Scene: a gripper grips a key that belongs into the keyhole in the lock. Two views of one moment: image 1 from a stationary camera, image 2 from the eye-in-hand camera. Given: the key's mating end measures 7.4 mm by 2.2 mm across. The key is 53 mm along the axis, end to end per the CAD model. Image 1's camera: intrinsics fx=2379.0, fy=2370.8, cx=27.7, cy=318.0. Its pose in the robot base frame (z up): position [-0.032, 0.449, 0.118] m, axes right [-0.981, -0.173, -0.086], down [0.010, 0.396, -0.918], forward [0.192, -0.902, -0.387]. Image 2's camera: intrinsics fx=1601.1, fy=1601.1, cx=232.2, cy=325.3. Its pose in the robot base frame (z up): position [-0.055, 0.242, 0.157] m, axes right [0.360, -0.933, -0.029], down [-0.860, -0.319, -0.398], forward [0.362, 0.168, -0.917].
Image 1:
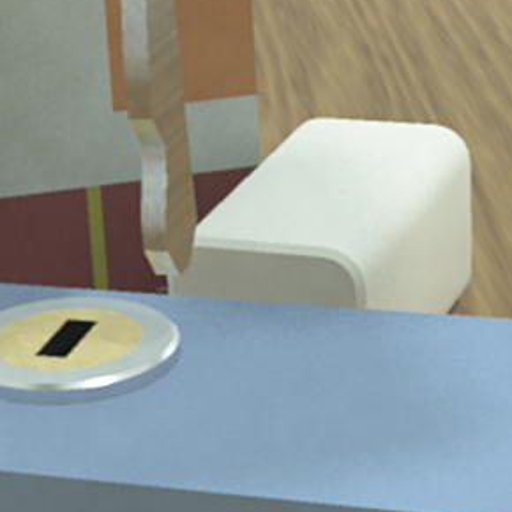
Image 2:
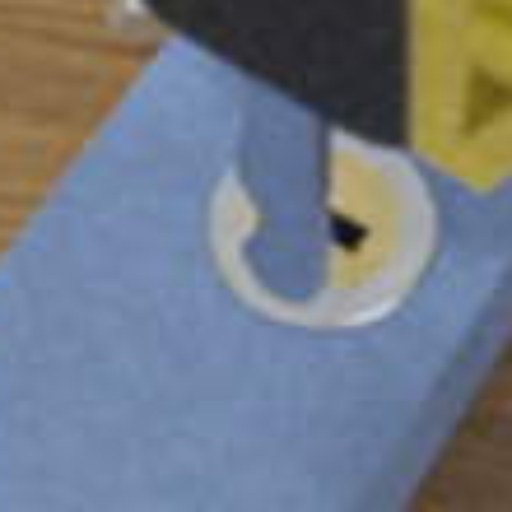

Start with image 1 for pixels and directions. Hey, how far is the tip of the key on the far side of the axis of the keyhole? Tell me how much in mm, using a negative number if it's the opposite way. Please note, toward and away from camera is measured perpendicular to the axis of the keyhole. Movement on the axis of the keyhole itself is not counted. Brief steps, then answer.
Image 1: tip at [172, 269], keyhole at [66, 338]
Image 2: tip at [281, 286], keyhole at [322, 220]
Let g be the gap along the axis, d the offset away from image 1's camera, and s the offset to the right in image 1
s ≈ 9.6 mm
In image 1 it looks 5.1 mm out along the axis: 0.92 g + 0.4 d - 0.01 s = 5.1
In image 2 it looks -3.0 mm across the axis (right is positive): 0.99 d - 0.13 s = -3.0
Solving: g = 6.4 mm, d = -1.8 mm
=> -1.8
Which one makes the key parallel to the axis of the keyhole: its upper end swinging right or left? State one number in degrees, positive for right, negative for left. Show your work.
Tip at [172, 269]
20 mm back along its center line: [148, 48]
If it were straight, that would be at [157, 46]
The difference has a component of 9.8 px left
At about 12.16 px/mm, that's 9.8 / 12.16 = 0.8 mm
Its upper end leans asin(0.8 / 20) = 2° that way, so its tip points right
=> 2
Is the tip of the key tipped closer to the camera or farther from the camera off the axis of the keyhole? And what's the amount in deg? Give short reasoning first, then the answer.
If it were straight, the key would be seen about 68° from end-on
It's seen about 67° from end-on
Its upper end leans 68 - 67 = 1° closer to the camera, so its tip points farther from the camera
=> Farther, 1 degree
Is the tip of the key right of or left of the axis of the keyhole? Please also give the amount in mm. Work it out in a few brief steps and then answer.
Tip at [172, 269], keyhole at [66, 338]
Gap along the axis ≈ 6.4 mm
Pushed straight in, it lands at [177, 337]
Its miss has a component of 110.4 px right
Scale that way ≈ 11.48 px/mm
Offset = 110.4 / 11.48 = 9.6 mm
=> Right, 9.6 mm
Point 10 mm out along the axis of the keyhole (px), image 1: [57, 232]
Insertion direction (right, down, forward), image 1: [0.09, 0.92, 0.39]
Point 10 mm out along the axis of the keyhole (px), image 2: [324, 162]
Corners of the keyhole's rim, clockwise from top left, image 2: [290, 184], [372, 229], [354, 256], [271, 210]
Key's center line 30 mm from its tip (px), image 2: [276, 64]
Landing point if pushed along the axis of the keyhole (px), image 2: [281, 318]
